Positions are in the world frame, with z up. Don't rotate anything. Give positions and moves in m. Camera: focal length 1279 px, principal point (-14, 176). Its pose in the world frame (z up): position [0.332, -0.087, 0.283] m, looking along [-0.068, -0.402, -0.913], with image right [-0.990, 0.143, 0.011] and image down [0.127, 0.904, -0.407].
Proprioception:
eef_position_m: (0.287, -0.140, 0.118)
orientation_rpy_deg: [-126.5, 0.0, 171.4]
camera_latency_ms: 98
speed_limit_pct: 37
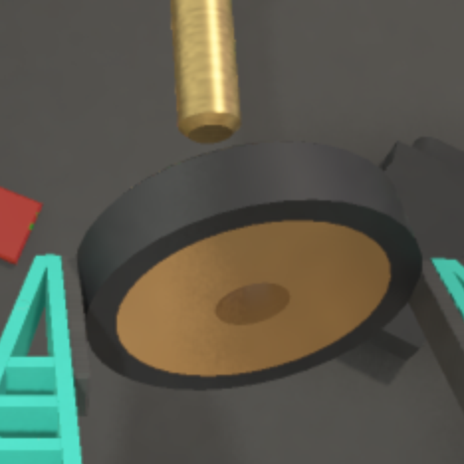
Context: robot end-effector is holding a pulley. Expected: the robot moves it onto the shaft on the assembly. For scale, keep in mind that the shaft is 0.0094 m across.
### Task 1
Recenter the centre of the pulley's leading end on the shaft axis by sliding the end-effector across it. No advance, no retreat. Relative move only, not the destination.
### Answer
(0.001, 0.000, -0.005)
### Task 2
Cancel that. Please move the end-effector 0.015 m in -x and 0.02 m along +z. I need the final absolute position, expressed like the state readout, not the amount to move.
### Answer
(0.272, -0.140, 0.138)
